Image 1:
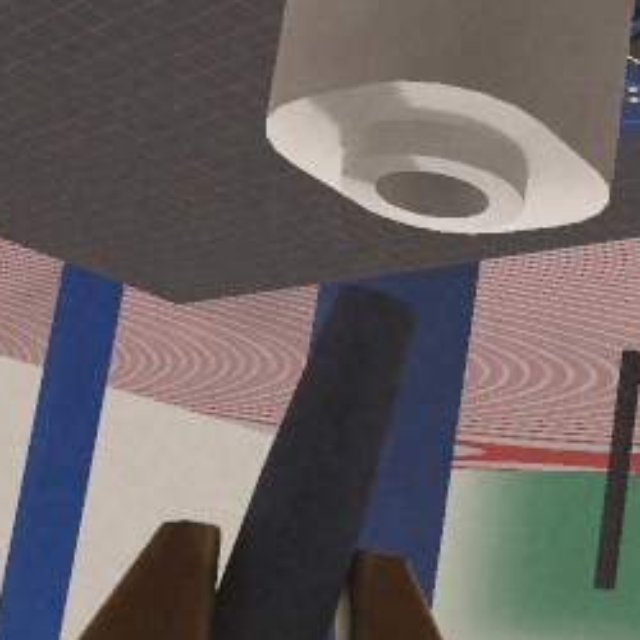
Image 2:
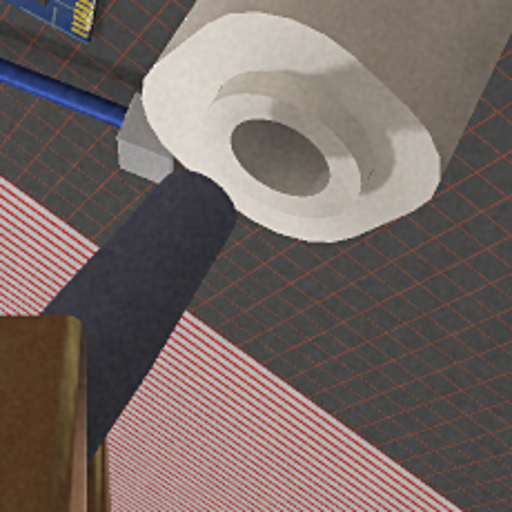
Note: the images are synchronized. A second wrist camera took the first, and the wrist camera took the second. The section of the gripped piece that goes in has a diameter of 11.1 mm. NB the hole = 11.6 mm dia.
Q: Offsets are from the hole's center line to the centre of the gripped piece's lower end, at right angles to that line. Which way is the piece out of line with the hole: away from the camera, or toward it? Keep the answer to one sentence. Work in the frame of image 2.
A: It is out of line toward the camera.
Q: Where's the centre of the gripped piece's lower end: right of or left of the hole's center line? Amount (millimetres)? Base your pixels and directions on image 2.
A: Left, 4.9 mm
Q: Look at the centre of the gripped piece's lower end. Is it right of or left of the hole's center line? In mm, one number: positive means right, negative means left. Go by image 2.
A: -4.9
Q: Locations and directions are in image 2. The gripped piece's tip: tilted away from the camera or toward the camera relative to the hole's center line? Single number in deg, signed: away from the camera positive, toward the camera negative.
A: 8.9
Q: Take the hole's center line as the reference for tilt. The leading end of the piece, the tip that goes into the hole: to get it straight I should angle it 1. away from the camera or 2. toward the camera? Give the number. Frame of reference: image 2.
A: 2
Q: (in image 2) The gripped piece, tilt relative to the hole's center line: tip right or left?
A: Right
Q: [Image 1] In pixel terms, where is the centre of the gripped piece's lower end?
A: (378,303)
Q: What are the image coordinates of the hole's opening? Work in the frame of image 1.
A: (432,195)
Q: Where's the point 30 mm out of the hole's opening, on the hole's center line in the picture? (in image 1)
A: (388,490)
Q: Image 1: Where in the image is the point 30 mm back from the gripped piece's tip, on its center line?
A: (282,586)
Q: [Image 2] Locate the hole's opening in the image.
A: (279,158)
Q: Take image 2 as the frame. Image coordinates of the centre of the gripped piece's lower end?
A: (198,204)
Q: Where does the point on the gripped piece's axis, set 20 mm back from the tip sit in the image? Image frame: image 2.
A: (98,338)
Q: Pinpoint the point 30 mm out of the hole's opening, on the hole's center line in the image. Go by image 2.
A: (150,384)
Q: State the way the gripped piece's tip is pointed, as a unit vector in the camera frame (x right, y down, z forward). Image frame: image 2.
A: [0.43, -0.66, 0.61]
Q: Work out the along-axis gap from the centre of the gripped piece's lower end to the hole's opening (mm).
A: 10.9 mm
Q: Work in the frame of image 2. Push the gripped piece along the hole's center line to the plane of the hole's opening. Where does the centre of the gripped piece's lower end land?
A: (243,128)
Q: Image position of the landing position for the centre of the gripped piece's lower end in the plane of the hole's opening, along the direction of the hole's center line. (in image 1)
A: (393,201)
